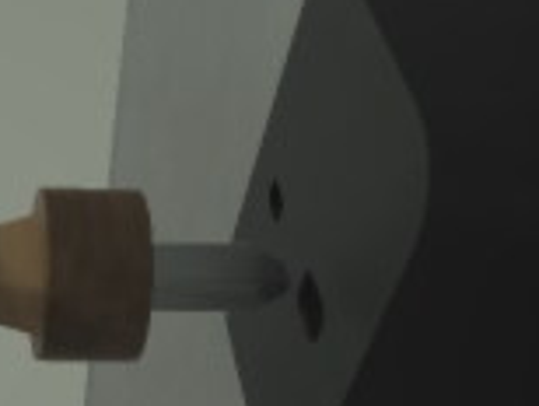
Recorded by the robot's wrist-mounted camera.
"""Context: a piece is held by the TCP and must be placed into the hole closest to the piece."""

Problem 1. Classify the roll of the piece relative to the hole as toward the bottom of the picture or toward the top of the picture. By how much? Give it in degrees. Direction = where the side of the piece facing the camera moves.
0 degrees

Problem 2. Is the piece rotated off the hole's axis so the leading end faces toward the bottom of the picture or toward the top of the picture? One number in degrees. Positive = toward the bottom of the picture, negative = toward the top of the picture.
0

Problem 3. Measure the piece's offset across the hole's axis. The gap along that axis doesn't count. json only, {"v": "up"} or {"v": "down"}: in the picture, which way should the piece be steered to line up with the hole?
{"v": "down"}

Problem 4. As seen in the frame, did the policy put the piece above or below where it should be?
Above

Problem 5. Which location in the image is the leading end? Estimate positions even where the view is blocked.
(284, 278)

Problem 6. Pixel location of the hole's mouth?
(310, 307)

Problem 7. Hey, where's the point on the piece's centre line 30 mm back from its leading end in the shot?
(24, 274)

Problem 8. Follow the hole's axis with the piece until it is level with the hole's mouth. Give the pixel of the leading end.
(318, 278)
